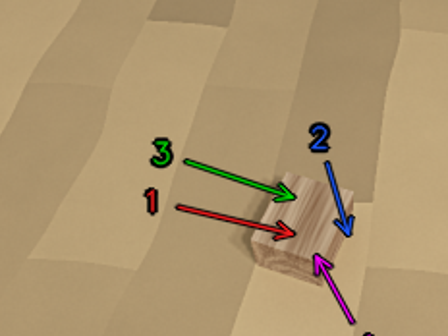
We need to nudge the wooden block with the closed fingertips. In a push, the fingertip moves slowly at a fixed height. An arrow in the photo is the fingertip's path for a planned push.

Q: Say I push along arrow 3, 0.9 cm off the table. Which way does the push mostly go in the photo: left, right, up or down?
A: right

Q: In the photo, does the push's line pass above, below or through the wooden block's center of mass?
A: Above it

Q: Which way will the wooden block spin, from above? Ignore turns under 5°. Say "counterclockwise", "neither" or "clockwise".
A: clockwise
